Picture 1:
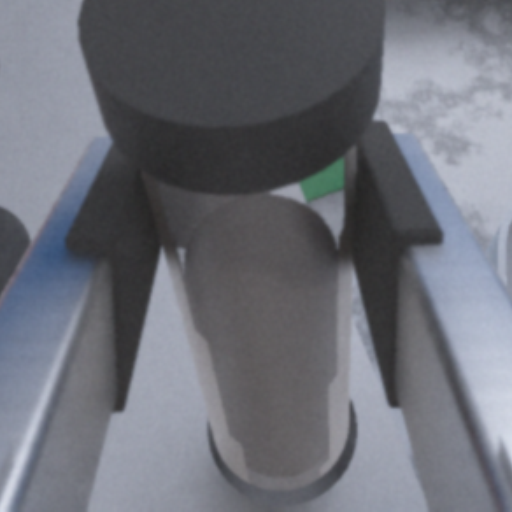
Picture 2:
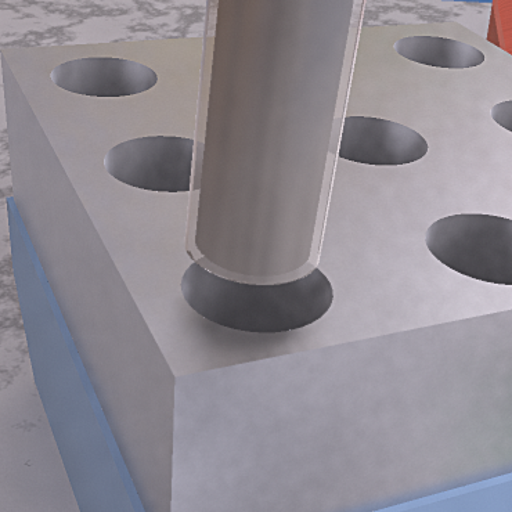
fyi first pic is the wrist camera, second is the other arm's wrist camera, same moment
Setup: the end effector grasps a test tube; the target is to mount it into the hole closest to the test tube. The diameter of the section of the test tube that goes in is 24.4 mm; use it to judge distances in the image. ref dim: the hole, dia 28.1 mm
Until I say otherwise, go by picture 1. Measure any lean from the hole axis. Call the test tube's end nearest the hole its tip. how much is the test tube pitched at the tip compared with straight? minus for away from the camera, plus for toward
+3°
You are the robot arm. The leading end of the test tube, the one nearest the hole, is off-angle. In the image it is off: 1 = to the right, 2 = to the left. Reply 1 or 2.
1
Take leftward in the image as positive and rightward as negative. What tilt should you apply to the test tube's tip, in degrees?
4°
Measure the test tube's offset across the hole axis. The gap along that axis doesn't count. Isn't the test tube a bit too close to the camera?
Yes
